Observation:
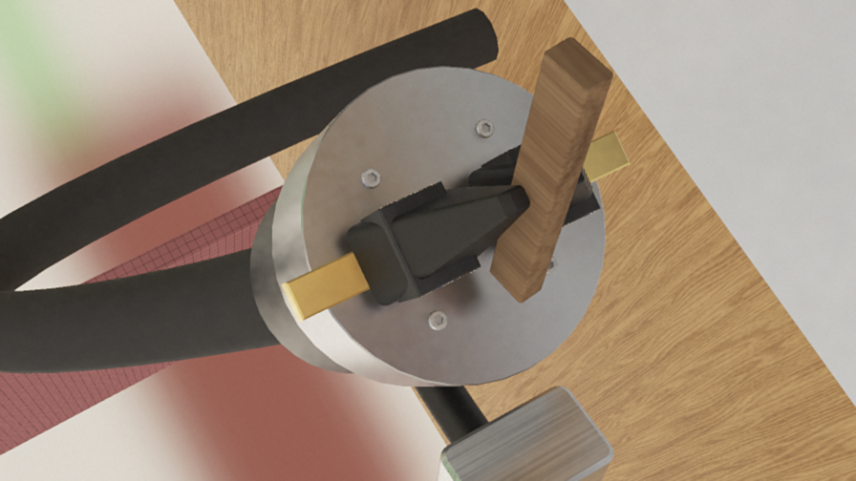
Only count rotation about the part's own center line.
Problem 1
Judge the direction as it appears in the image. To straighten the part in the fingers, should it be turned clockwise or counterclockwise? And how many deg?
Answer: 7.7° clockwise
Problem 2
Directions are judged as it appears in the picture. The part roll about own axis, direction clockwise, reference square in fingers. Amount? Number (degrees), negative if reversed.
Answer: -7.7
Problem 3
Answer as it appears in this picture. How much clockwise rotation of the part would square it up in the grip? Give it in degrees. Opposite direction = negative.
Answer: 7.7
